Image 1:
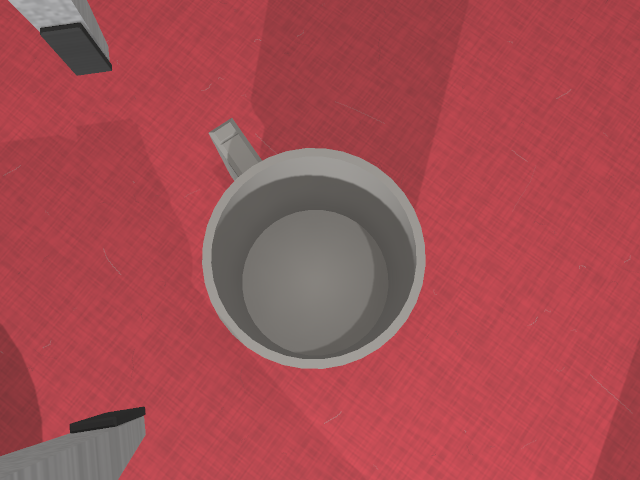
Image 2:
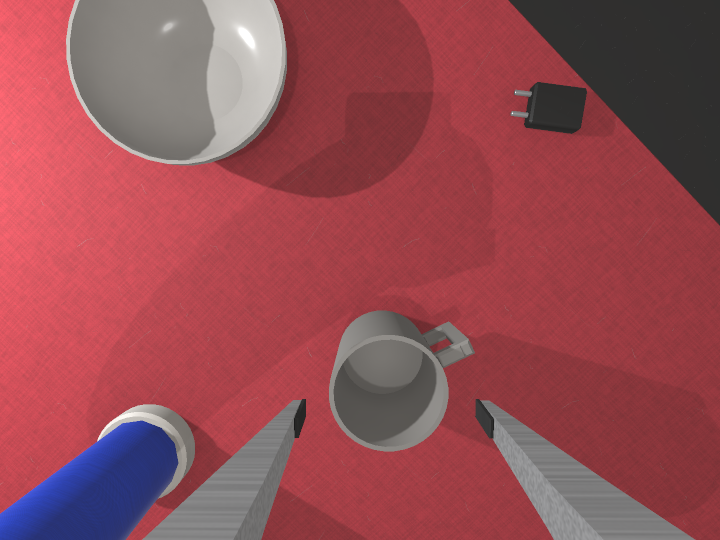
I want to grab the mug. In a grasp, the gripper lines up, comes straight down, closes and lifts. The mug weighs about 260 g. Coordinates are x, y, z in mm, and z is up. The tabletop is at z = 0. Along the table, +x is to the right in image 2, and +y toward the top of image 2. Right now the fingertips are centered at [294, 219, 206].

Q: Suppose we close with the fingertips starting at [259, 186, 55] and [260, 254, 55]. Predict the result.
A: A finger hits the mug on the way in.
